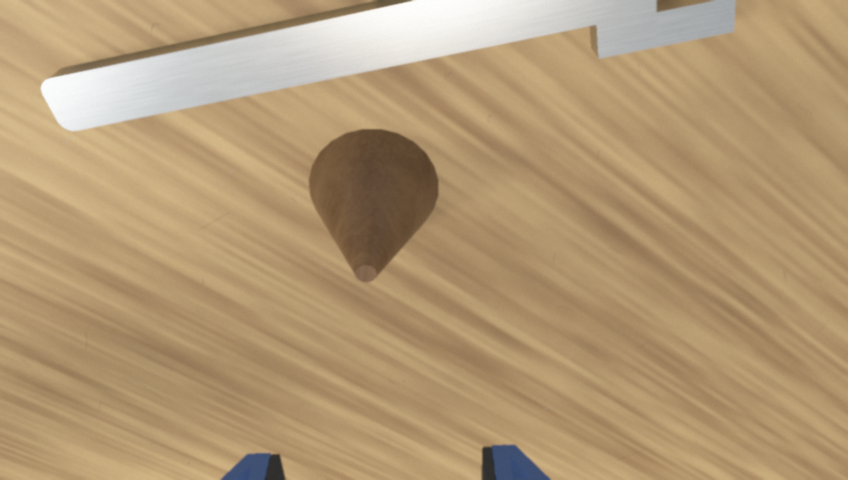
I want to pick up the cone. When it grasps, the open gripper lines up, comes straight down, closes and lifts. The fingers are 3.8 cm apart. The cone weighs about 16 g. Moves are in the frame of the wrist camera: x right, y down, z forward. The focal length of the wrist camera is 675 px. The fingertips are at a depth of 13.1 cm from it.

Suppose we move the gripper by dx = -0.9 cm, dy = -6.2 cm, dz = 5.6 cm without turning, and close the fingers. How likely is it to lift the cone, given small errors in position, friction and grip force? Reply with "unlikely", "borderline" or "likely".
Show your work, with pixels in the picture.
Open fingertips: (294, 179) and (431, 174)
Their height above the table: 3.3 cm
Way in: clear.
Between the pads: nothing. They close 0.7 cm to the side of it.
Answer: unlikely

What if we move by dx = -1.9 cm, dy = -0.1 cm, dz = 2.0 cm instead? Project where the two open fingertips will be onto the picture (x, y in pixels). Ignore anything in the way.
(218, 438) and (387, 432)

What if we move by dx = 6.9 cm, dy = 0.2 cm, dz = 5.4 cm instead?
(579, 414) and (719, 409)
